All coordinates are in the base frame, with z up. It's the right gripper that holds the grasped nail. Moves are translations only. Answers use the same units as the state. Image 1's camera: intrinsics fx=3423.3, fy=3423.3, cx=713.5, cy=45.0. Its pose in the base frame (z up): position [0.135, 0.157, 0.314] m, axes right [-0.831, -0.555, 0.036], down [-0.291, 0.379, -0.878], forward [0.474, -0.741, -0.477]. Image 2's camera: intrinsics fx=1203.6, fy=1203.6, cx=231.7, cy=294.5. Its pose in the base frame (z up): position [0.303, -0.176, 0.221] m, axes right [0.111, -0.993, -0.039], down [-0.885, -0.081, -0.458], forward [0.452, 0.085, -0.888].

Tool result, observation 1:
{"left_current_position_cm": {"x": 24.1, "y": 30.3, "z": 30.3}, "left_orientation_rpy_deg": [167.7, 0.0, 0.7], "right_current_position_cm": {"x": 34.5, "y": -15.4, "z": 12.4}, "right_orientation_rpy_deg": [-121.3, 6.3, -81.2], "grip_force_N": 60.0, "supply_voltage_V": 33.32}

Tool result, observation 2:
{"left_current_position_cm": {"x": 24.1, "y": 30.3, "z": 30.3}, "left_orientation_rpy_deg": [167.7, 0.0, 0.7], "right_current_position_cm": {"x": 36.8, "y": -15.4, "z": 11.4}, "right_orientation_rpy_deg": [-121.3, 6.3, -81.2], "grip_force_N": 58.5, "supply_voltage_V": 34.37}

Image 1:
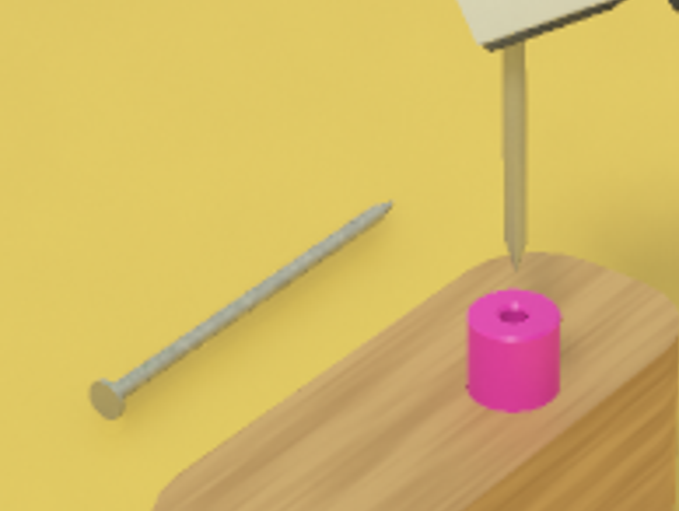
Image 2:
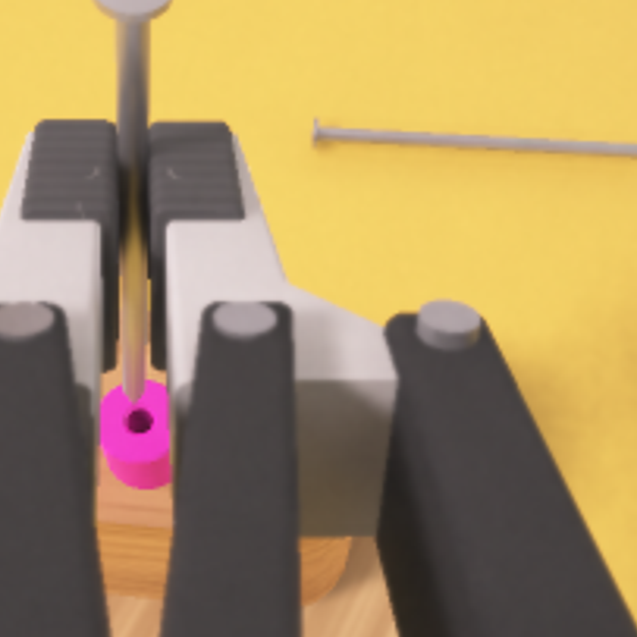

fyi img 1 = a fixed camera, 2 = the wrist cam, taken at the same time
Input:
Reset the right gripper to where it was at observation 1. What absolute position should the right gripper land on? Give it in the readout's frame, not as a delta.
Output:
{"x": 34.5, "y": -15.4, "z": 12.4}
